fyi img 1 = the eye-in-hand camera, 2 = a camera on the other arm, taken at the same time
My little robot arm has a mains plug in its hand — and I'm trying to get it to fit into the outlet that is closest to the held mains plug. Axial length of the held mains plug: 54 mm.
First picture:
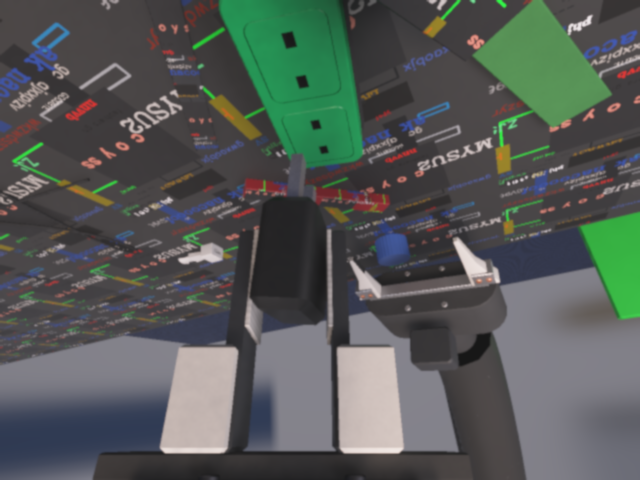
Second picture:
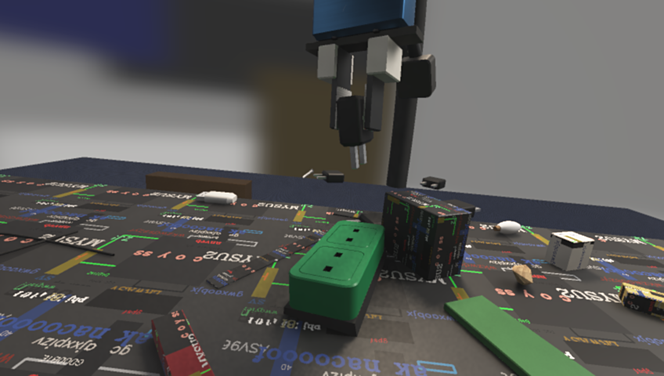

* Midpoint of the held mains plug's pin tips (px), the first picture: x=305, y=174
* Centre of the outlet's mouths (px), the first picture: x=296, y=62
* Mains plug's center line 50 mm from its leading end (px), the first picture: x=291, y=306
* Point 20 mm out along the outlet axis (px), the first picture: x=295, y=96
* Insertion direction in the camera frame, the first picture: [-0.01, -0.91, 0.41]
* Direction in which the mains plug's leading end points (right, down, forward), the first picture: [0.08, -0.93, 0.35]
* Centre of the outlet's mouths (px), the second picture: x=353, y=234
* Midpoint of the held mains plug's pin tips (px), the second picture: x=359, y=166
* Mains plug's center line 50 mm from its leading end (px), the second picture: x=354, y=101
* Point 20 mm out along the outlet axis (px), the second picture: x=353, y=212
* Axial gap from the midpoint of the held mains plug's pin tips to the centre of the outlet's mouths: 59.5 mm
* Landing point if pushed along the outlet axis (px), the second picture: x=357, y=235
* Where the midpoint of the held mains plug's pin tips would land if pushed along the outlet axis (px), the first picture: x=305, y=62
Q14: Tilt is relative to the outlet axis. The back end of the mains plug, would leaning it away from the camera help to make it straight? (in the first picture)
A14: No
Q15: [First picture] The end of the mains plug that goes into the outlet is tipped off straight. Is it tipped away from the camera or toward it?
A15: toward
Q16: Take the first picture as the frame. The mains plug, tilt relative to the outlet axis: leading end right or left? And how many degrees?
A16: Right, 4.8°
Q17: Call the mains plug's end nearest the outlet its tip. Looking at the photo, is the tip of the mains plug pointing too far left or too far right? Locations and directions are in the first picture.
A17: It's pointing too far right.
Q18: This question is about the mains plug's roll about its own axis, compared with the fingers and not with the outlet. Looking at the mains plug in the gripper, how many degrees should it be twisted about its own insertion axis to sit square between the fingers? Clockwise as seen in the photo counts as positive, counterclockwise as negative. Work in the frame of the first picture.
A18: 8.8°
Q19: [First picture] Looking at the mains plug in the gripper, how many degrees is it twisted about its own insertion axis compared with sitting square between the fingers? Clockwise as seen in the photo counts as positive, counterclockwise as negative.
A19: -8.8°
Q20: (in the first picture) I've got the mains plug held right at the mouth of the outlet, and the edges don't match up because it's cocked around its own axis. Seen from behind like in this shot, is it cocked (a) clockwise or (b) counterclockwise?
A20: a
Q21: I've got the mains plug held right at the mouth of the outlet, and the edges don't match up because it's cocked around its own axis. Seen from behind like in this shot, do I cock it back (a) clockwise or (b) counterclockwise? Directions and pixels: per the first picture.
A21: b
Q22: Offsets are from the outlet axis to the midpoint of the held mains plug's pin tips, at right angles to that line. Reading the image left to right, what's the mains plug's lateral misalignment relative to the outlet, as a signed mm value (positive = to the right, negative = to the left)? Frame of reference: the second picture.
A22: +3.8 mm
